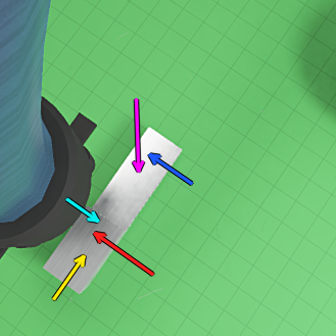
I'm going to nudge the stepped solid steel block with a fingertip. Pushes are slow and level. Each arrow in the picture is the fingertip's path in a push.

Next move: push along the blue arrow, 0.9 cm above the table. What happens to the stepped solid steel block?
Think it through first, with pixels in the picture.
The push goes from [191, 183] to [150, 155].
In the picture, it goes mostly left.
The center of mass is at [104, 224].
The push's line passes above the center of mass.
Pushing left, above the center of mass, turns it counterclockwise.
Answer: It slides, and turns counterclockwise by about 15° (seen from above).
